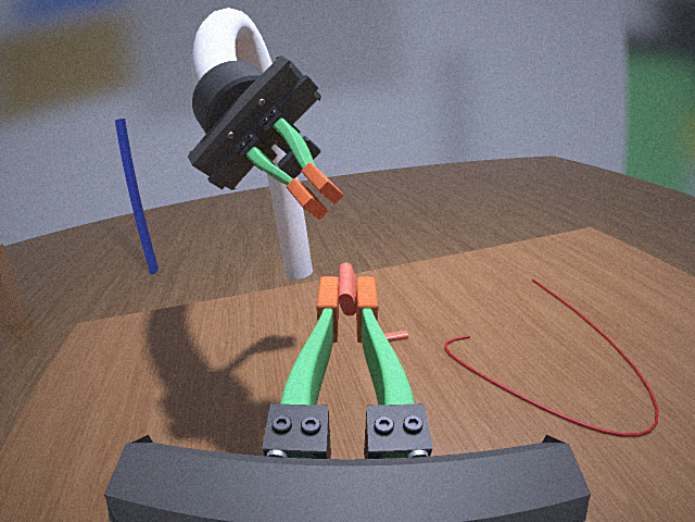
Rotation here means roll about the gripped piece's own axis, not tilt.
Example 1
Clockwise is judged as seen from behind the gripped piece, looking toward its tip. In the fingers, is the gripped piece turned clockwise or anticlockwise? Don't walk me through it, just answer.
anticlockwise

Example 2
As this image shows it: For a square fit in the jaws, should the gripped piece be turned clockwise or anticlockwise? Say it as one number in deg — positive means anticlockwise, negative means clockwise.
-19

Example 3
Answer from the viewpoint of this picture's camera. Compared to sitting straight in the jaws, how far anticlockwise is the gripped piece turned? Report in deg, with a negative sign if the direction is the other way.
19
